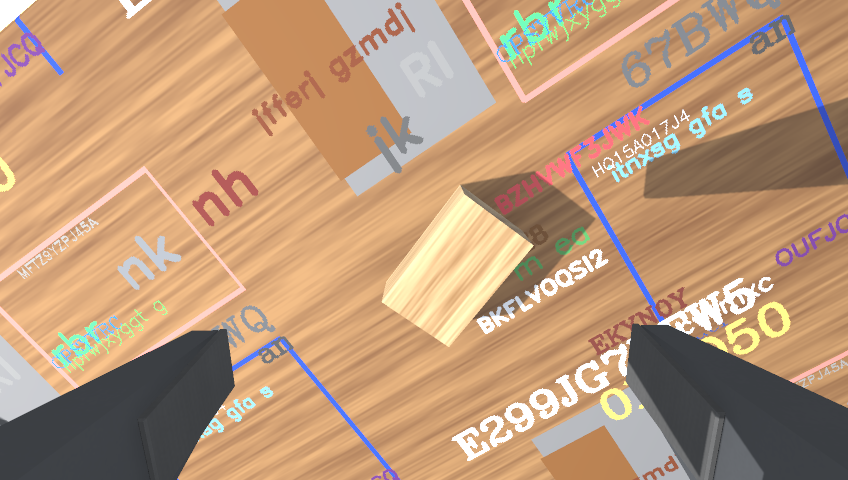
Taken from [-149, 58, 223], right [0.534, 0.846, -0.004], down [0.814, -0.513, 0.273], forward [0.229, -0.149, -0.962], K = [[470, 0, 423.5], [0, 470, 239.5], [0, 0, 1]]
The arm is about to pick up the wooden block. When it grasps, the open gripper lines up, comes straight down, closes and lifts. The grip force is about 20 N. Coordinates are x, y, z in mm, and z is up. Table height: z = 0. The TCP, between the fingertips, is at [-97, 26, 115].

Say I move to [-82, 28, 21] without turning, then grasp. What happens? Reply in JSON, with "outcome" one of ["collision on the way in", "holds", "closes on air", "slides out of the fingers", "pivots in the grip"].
{"outcome": "holds"}

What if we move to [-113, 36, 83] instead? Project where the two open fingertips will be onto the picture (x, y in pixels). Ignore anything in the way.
[263, 250] and [593, 245]

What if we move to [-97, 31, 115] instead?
[245, 349] and [645, 344]

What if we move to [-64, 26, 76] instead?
[332, 371] and [622, 367]

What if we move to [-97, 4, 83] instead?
[216, 339] and [527, 335]

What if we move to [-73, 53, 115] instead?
[367, 377] and [759, 372]

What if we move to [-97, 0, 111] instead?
[160, 397] and [533, 392]
